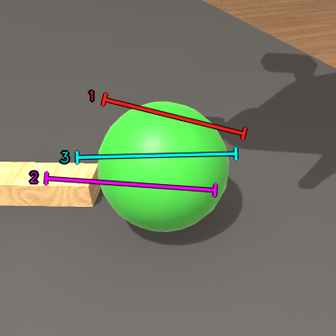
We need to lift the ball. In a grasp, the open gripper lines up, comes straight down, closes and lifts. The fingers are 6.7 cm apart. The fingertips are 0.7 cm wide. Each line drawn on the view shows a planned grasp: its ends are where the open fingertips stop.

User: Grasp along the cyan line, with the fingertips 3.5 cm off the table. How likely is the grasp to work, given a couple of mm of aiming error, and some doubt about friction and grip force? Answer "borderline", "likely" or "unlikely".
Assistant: likely
